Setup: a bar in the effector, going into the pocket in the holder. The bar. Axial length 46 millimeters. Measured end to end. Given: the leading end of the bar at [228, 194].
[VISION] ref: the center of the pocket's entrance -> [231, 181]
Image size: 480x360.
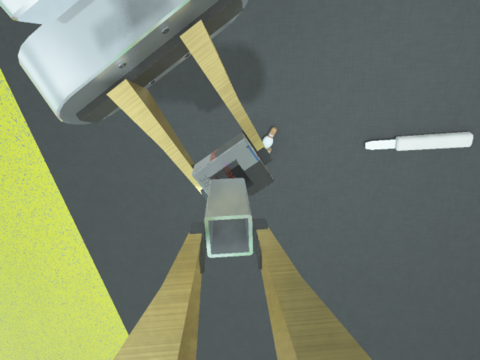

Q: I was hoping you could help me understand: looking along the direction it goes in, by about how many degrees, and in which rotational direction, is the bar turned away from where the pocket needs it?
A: 32° clockwise
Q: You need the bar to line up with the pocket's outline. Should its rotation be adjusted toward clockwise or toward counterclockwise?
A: It should be adjusted toward counterclockwise.
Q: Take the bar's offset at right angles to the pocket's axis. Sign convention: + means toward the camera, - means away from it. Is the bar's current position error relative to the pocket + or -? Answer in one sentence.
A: The error is -.
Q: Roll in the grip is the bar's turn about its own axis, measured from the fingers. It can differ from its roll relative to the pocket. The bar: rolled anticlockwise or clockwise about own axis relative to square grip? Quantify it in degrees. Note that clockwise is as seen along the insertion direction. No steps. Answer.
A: 0°
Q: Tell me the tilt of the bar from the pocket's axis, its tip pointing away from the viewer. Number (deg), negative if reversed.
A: 0
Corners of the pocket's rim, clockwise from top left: [209, 178], [235, 160], [253, 184], [227, 202]
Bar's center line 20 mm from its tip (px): [228, 209]
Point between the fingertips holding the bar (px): [228, 226]
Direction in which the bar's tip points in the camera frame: [-0.05, -0.34, 0.94]
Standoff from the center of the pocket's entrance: 16.6 mm
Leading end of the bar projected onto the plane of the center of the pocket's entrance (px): [227, 184]
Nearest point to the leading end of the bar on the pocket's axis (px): [232, 191]
